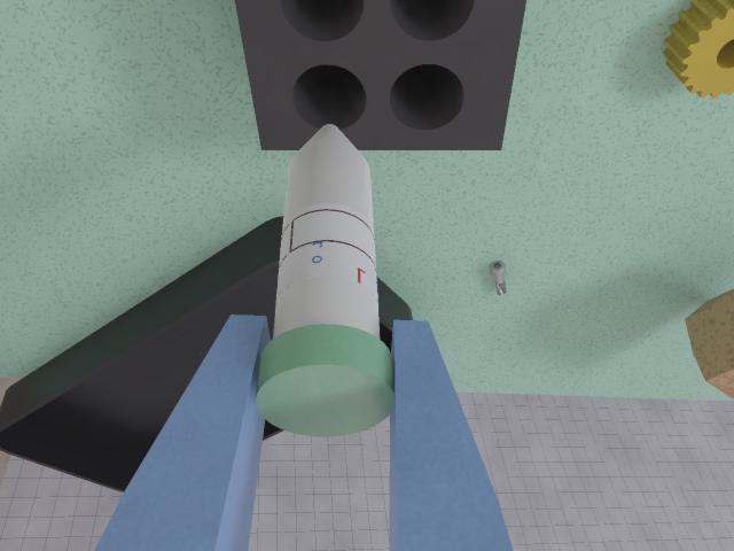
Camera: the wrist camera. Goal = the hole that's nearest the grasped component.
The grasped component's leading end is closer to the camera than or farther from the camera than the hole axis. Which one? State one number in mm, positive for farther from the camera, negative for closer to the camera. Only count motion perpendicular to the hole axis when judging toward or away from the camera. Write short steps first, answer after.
Tip at [329, 132], hole at [329, 99]
Gap along the axis ≈ 15.9 mm
Pushed straight in, it lands at [333, 101]
Its miss has a component of 1.5 px farther from the camera
Scale that way ≈ 3.0 px/mm
Offset = 1.5 / 3.0 = 0.5 mm
Final answer: 0.5
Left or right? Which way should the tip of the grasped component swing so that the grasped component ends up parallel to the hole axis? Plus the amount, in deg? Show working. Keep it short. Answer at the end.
Tip at [329, 132]
50 mm back along its center line: [327, 263]
If it were straight, that would be at [314, 263]
The difference has a component of 13.1 px right
At about 4.53 px/mm, that's 13.1 / 4.53 = 2.9 mm
Its tail end leans asin(2.9 / 50) = 3° that way, so its tip points left
Final answer: right, 3°
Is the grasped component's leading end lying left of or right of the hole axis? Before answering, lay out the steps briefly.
Tip at [329, 132], hole at [329, 99]
Gap along the axis ≈ 15.9 mm
Pushed straight in, it lands at [333, 101]
Its miss has a component of 4.1 px right
Scale that way ≈ 3.42 px/mm
Offset = 4.1 / 3.42 = 1.2 mm
Final answer: right
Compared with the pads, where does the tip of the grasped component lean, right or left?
left
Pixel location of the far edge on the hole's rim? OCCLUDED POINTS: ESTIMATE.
[325, 130]
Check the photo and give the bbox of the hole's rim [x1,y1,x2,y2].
[292, 64, 366, 130]
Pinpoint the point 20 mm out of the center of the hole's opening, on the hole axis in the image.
[324, 138]
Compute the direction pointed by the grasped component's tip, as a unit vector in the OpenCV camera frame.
[-0.04, -0.74, 0.67]
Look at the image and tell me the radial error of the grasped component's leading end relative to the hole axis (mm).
1.3 mm
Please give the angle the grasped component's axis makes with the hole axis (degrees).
3°
